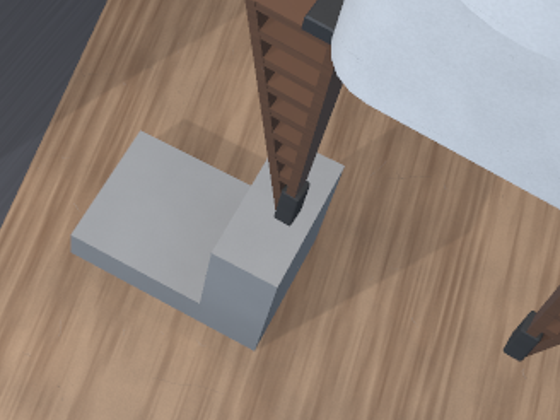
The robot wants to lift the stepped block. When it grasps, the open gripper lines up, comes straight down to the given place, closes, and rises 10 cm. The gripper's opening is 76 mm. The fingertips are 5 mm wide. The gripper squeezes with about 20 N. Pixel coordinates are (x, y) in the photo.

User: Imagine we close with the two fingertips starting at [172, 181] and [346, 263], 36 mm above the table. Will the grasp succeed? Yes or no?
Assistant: Yes
